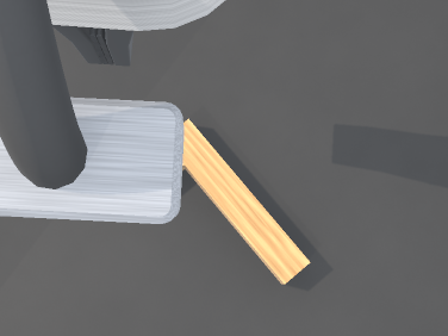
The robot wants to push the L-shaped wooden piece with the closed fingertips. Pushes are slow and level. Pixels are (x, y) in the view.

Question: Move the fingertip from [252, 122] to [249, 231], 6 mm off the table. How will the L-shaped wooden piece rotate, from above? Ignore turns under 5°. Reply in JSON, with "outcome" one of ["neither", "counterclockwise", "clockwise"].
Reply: {"outcome": "clockwise"}
